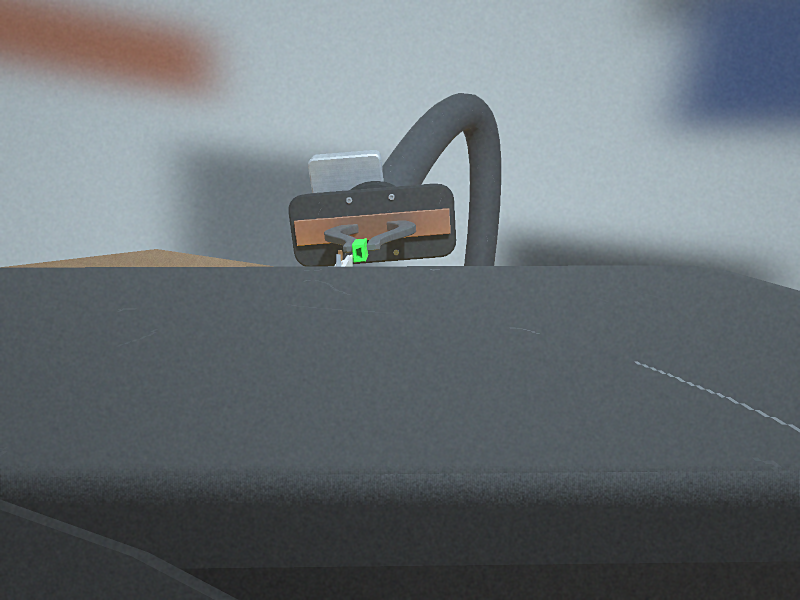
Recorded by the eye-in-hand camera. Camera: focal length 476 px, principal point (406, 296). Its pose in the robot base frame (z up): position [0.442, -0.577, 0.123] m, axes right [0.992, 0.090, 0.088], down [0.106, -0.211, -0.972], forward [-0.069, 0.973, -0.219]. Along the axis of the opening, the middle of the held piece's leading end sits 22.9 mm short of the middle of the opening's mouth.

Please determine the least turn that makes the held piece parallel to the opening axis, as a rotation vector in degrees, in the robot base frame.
[0, 0, 0]

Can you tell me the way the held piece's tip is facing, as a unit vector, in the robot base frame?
[-0.11, 0.99, 0.02]

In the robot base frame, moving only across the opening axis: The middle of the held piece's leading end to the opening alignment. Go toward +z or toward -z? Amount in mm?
0.1 mm -z

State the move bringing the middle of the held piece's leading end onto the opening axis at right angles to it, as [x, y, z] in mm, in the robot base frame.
[2.3, 0.2, -0.1]

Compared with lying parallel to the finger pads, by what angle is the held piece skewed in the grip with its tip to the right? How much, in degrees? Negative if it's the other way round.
0

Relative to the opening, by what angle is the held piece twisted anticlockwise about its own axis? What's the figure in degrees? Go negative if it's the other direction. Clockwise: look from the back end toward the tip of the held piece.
-4

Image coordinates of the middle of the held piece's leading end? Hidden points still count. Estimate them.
(349, 259)

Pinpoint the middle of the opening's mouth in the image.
(358, 253)

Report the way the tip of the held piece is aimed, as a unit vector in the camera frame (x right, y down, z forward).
[-0.02, -0.24, 0.97]

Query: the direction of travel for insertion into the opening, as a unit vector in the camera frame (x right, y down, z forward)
[-0.01, -0.24, 0.97]

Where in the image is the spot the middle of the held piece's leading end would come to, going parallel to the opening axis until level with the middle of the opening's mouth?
(354, 252)

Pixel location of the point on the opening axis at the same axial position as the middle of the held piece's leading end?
(354, 260)
